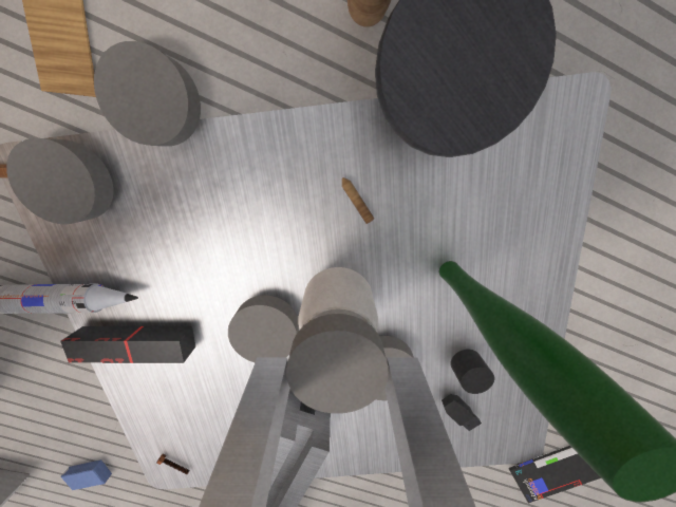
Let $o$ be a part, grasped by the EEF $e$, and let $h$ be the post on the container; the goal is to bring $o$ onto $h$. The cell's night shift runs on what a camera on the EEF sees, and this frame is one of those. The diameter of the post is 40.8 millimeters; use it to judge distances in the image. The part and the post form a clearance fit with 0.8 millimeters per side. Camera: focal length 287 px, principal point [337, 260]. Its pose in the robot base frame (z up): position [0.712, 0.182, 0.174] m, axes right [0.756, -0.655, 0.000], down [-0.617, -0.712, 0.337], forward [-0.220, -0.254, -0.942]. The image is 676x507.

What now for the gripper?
It's lined up and straight, so push it straight on.
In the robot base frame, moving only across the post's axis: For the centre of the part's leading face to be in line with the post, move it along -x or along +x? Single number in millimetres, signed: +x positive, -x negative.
0
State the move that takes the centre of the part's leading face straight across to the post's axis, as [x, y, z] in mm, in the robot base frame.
[0.4, -0.4, 0.0]
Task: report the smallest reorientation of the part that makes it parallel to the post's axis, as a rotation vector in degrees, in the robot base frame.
[0, 0, 0]
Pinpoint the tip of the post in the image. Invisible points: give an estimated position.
[338, 342]
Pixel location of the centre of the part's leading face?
[337, 353]
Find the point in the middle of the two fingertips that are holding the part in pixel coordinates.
[337, 371]
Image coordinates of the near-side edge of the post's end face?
[338, 309]
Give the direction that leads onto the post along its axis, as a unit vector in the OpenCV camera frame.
[0.00, -0.34, 0.94]
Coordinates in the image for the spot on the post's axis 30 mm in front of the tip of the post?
[338, 385]
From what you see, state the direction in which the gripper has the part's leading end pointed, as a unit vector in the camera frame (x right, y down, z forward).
[0.00, -0.34, 0.94]
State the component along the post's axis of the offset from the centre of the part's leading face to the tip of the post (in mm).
9
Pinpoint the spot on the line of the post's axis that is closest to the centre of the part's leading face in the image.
[338, 353]
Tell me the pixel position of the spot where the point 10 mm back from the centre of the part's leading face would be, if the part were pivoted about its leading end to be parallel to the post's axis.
[337, 368]
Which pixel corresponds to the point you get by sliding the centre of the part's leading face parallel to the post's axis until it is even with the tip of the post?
[337, 342]
